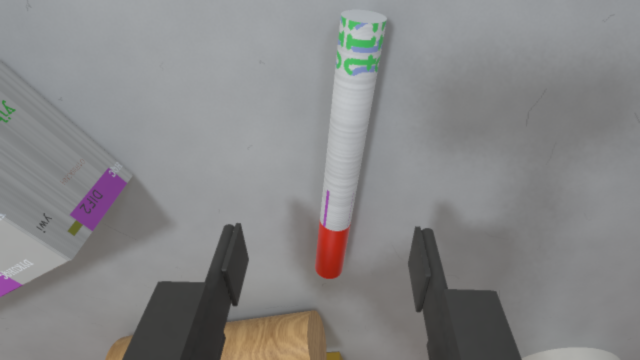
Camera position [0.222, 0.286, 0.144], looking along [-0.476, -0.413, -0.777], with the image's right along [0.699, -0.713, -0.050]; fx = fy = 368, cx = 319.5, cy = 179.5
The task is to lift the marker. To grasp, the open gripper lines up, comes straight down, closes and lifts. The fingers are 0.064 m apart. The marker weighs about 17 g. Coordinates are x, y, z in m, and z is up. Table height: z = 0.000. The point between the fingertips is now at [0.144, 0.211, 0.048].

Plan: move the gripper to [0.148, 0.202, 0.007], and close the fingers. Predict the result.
It's held firmly, and lifts cleanly.

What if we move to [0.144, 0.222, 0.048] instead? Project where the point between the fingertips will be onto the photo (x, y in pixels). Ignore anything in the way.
[306, 228]

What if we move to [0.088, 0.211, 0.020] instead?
[252, 250]

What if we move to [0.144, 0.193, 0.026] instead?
[357, 224]

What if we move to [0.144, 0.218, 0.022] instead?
[317, 188]

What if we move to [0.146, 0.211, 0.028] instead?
[333, 203]

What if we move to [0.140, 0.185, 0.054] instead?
[364, 290]

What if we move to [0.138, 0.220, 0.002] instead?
[309, 166]

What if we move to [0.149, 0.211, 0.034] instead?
[339, 211]
